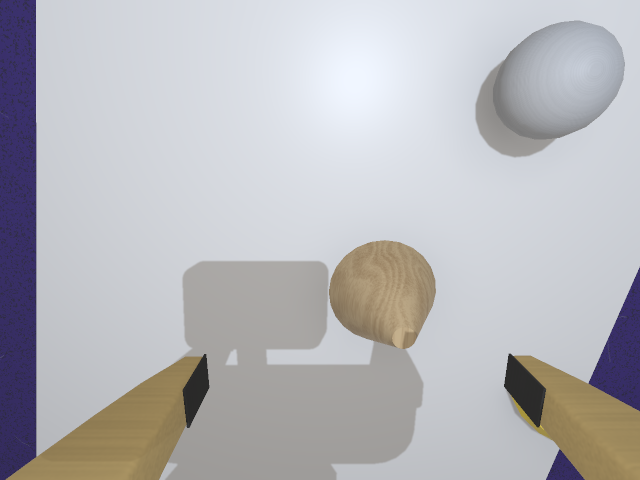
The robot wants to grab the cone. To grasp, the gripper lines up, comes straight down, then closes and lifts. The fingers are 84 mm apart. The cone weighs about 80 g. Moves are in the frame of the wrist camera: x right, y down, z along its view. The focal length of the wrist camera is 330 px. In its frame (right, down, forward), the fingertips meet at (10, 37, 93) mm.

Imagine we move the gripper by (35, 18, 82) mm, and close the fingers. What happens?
The fingers miss it, and close on air.
